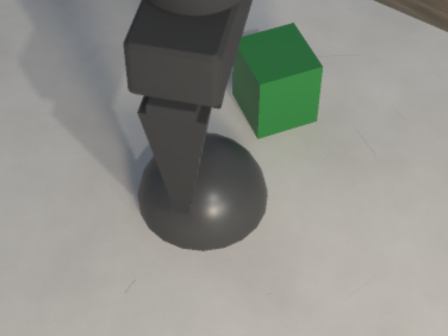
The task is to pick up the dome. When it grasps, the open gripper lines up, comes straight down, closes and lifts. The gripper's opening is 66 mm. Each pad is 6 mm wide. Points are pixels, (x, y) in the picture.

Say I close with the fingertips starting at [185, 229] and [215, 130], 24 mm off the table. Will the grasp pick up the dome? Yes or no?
No
